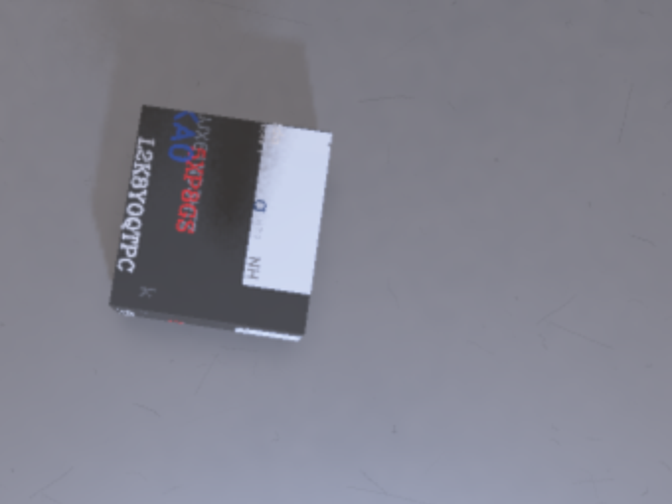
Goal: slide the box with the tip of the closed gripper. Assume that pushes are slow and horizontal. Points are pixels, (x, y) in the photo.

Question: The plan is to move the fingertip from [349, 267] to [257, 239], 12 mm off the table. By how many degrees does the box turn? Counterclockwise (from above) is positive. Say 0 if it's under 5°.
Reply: 0
